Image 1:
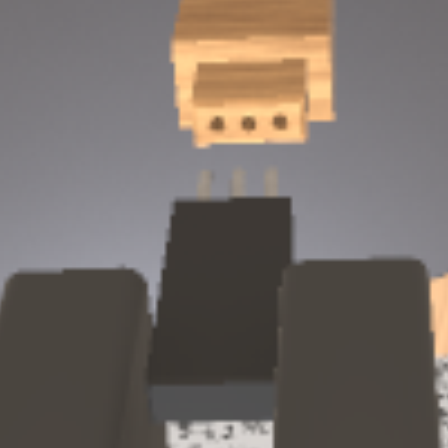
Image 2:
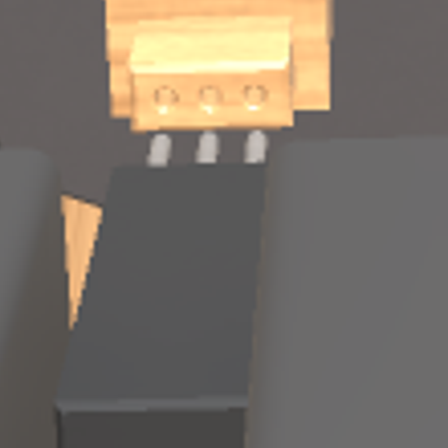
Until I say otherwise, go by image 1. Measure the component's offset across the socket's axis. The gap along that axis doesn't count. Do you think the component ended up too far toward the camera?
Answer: No
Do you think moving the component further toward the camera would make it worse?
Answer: No
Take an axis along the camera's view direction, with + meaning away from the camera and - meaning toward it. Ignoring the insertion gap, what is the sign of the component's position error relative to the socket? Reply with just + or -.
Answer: +
